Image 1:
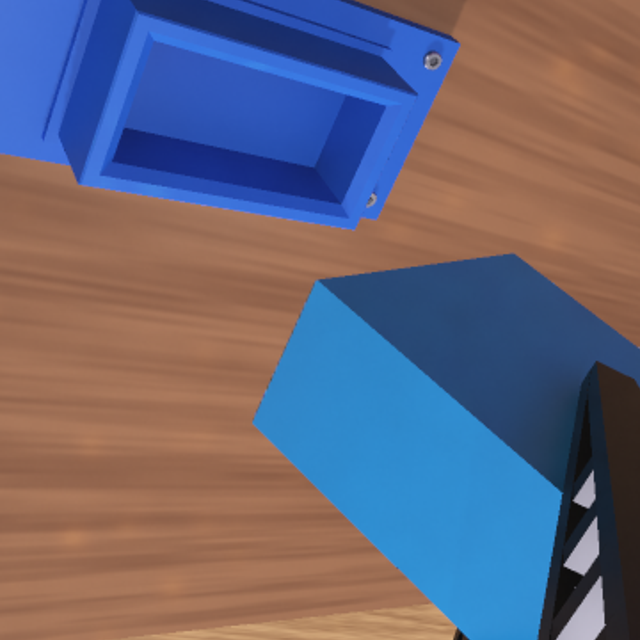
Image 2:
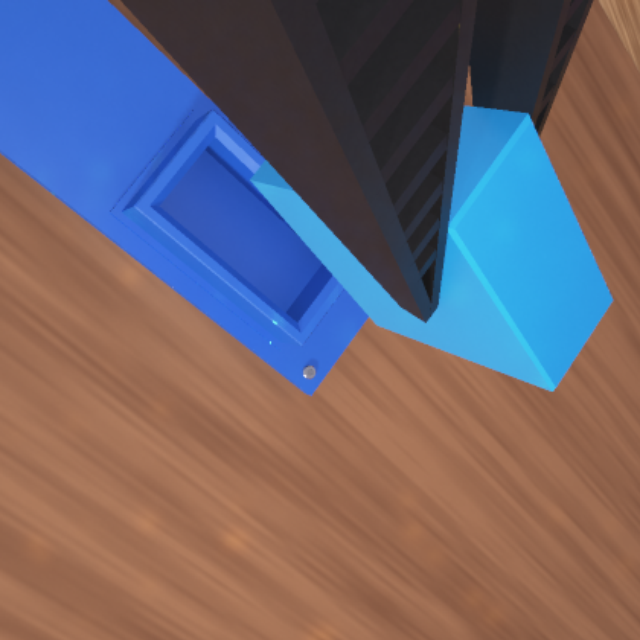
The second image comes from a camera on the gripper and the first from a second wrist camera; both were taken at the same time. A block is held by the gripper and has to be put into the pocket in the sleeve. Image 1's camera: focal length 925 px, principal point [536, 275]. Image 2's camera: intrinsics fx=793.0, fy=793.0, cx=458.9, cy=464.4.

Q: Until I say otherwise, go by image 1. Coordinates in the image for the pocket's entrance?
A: [262, 137]
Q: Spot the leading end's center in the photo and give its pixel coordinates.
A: [394, 325]
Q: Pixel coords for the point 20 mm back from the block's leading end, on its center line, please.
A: [493, 409]
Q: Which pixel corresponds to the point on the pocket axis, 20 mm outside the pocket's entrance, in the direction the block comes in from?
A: [300, 191]
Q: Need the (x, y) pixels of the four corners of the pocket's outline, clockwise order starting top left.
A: [157, 45], [390, 110], [345, 209], [114, 167]
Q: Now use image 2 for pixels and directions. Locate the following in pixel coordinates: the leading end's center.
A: [349, 217]
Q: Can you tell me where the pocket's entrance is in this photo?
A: [260, 234]
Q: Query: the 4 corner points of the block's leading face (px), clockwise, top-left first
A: [318, 94], [425, 248], [374, 320], [252, 179]
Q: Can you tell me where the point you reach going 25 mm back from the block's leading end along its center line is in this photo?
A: [431, 239]
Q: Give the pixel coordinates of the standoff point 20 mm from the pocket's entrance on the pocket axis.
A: [285, 230]
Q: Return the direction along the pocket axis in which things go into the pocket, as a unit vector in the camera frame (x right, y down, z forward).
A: [-0.52, -0.19, 0.83]
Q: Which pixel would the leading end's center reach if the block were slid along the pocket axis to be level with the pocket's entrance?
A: [261, 232]
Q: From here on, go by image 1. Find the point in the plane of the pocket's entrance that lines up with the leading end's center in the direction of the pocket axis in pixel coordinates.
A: [262, 135]
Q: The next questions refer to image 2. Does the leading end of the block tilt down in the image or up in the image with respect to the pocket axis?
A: Up
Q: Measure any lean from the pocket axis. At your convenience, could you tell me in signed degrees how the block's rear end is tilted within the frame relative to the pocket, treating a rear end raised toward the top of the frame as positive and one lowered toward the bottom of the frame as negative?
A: -14.8°
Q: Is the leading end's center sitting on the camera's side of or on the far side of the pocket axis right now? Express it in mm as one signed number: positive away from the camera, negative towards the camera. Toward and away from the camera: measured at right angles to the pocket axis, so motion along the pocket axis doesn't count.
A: 0.2
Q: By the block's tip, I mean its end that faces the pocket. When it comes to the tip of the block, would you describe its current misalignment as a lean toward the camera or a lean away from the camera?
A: Toward
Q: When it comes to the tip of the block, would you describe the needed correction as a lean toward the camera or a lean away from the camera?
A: Away
